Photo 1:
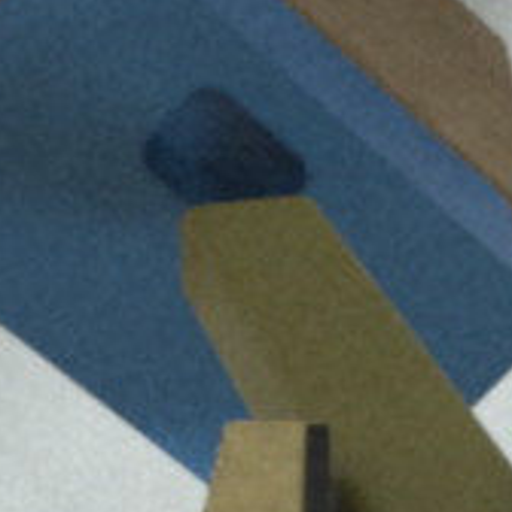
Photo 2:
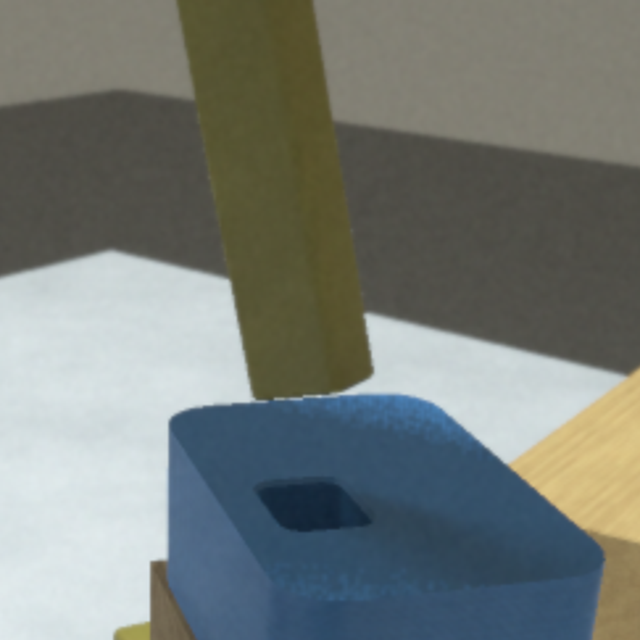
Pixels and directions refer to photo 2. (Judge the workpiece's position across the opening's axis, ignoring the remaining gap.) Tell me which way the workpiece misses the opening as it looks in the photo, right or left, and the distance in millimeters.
Left, 0.9 millimeters
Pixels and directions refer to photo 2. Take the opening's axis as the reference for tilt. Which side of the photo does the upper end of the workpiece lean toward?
The left.
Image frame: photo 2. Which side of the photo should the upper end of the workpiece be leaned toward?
The right.
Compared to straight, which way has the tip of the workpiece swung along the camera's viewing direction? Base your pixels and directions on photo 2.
Toward the camera
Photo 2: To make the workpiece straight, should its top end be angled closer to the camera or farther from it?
It should be angled closer to the camera.
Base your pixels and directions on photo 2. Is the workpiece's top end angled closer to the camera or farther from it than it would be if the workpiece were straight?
It's angled farther from the camera.
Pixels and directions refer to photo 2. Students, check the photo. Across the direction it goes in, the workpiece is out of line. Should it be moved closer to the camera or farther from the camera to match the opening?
Closer
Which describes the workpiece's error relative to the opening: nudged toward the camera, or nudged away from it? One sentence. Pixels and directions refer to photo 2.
It's nudged away from the camera.
